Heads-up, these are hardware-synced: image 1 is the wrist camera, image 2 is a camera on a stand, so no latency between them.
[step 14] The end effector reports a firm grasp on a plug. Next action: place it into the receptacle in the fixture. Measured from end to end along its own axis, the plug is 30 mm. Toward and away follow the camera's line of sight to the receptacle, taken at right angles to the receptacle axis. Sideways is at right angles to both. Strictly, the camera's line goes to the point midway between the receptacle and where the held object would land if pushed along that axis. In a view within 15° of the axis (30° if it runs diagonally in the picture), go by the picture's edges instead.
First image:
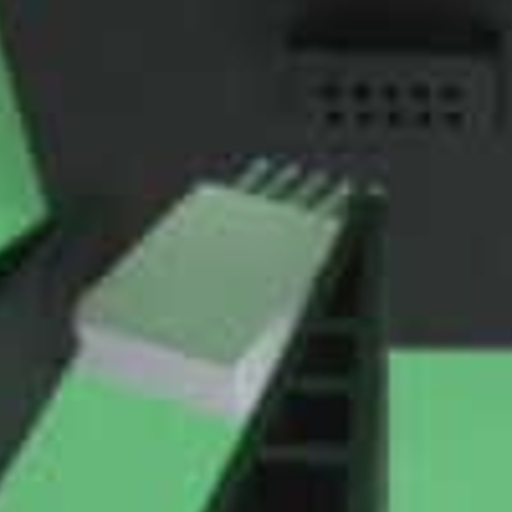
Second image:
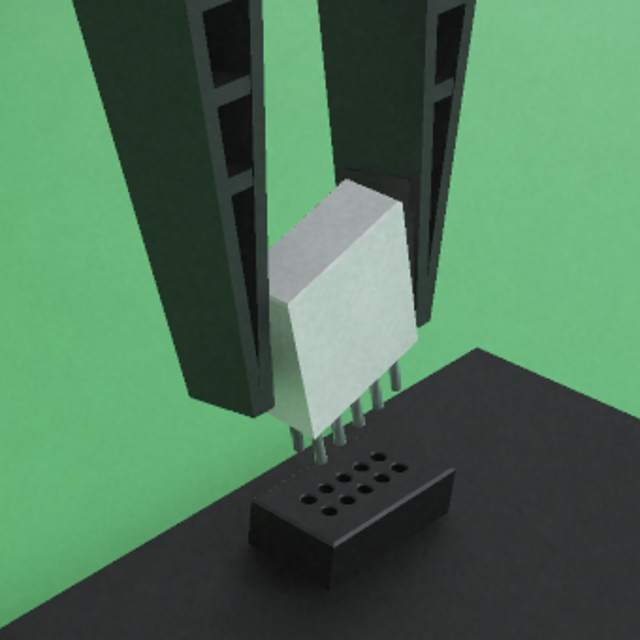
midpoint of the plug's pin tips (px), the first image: (321, 190)
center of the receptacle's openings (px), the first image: (391, 106)
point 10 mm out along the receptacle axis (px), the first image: (377, 155)
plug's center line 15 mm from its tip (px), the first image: (244, 274)
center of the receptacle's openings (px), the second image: (354, 482)
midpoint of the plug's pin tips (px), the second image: (348, 417)
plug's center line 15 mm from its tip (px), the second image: (333, 333)
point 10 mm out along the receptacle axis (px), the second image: (362, 418)
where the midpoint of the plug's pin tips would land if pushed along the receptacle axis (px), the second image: (337, 507)
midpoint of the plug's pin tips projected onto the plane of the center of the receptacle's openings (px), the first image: (344, 120)
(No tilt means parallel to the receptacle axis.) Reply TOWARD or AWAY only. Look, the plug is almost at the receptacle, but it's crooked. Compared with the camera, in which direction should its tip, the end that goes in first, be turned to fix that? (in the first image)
AWAY
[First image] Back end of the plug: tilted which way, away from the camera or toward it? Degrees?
Away from the camera, 8°
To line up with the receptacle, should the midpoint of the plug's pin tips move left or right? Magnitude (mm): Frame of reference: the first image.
5 mm right
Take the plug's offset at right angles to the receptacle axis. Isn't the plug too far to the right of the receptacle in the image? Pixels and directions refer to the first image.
No
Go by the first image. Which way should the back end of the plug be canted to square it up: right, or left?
It should be canted right.
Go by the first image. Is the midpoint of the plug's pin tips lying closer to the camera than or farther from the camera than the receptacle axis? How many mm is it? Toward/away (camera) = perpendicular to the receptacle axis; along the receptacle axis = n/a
4 mm farther
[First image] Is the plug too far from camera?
Yes
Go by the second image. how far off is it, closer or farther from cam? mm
closer, 6 mm
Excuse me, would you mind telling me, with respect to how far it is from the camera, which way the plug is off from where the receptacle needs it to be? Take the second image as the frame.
Too near the camera
